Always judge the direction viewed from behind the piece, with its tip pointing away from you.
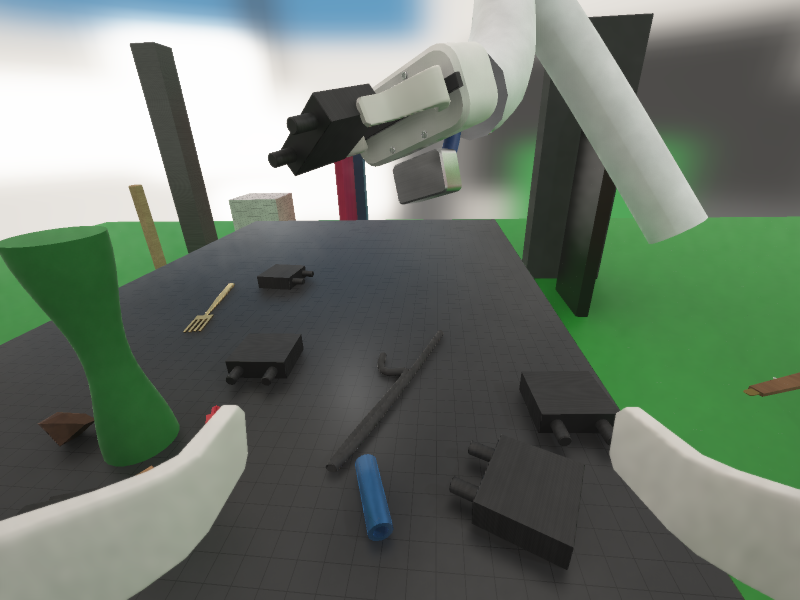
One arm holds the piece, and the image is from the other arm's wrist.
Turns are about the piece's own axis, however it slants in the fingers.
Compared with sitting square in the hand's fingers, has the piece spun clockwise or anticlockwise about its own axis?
clockwise
